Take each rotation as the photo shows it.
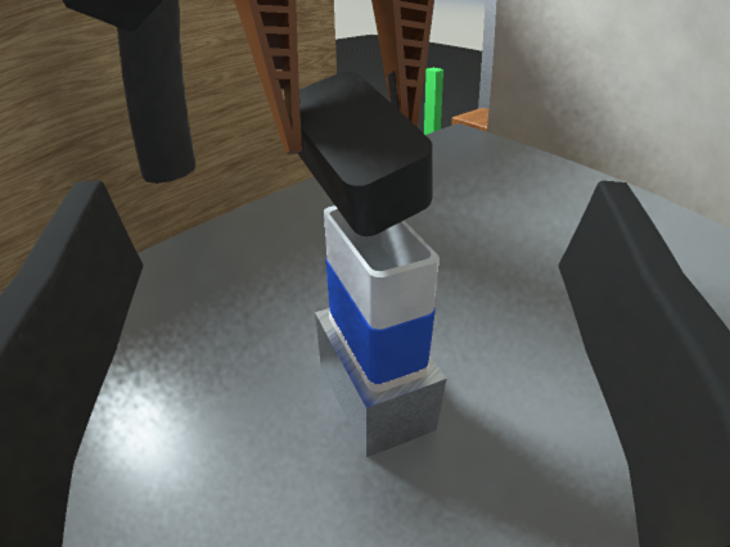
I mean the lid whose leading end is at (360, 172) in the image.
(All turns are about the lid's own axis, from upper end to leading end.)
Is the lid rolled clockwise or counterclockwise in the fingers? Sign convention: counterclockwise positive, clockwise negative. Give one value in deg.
+11
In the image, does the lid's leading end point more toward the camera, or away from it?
Away
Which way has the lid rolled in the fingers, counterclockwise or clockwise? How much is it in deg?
11° counterclockwise
